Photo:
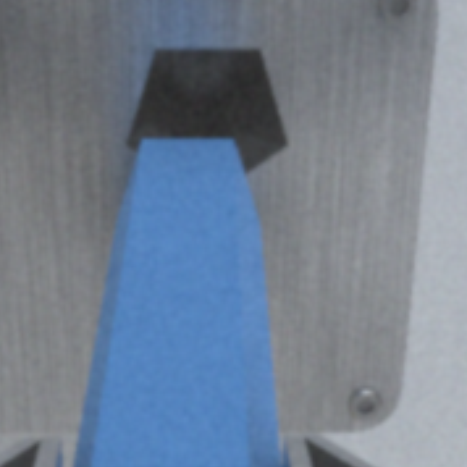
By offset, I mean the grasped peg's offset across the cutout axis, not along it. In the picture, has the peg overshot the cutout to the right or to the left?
It has overshot to the left.
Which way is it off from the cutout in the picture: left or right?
Left
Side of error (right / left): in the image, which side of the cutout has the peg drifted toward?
Left
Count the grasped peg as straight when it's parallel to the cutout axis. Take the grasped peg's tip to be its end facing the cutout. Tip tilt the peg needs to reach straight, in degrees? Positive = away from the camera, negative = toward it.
-2.4°
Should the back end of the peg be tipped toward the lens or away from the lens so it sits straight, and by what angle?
Away from the lens, 2.4°
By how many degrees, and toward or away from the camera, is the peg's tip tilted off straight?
2.4 degrees, away from the camera.
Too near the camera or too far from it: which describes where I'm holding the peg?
Too far from it.
